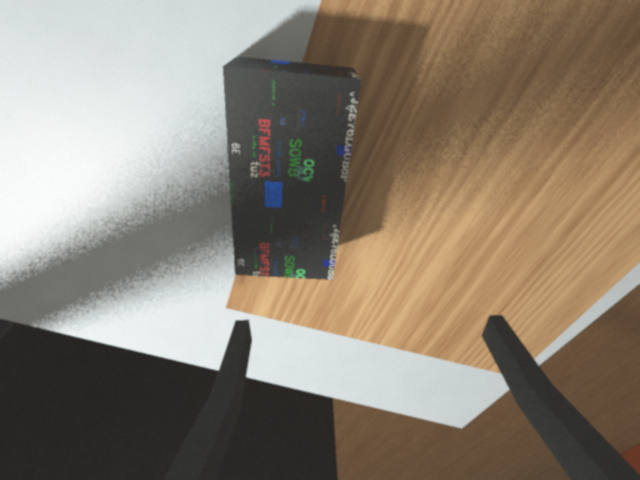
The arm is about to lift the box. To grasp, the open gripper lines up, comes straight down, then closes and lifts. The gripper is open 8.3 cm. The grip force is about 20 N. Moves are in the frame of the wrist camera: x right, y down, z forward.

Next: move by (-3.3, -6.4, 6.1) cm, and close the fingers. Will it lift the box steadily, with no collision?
Yes
